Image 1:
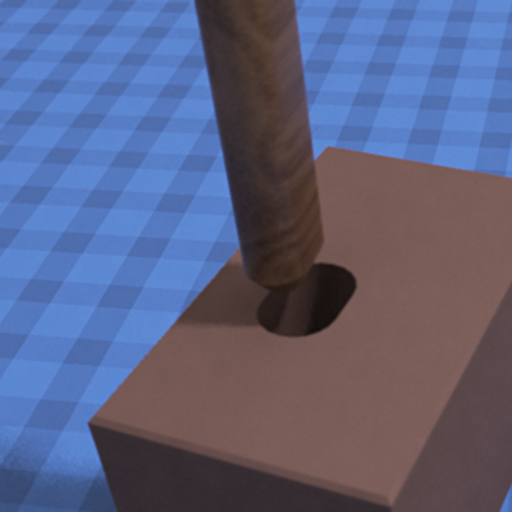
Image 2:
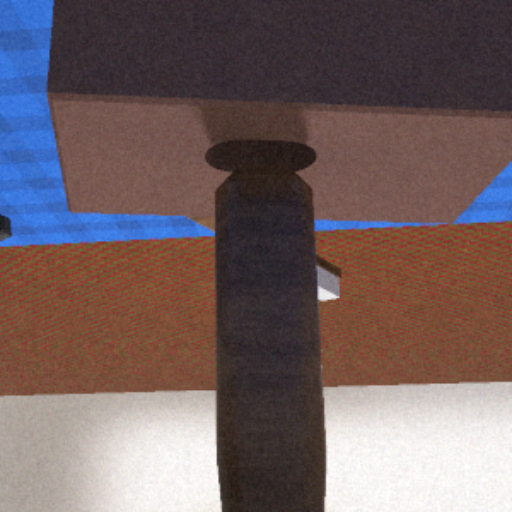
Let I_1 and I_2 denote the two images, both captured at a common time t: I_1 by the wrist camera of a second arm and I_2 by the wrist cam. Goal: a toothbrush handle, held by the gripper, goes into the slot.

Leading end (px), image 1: (287, 274)
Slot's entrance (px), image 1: (307, 298)
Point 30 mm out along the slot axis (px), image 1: (286, 133)
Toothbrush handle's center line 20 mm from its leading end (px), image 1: (271, 165)
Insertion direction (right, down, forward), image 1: [0.04, 0.74, 0.67]
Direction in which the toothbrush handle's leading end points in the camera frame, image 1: [0.05, 0.74, 0.67]
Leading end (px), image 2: (263, 171)
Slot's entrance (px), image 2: (260, 157)
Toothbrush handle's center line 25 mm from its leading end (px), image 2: (267, 311)
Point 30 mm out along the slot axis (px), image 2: (265, 321)
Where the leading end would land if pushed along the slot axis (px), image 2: (262, 149)
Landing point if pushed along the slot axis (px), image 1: (290, 295)
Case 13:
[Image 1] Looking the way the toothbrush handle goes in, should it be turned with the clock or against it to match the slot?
With it
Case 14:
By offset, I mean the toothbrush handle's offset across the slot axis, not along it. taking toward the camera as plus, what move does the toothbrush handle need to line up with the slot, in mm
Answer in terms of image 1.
+1 mm
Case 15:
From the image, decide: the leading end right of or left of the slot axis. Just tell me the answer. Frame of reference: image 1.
Left
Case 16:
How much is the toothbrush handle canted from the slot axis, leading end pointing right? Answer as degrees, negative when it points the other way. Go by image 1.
0
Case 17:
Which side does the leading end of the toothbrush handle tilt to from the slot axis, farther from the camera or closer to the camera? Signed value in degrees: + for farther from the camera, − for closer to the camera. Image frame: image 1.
0
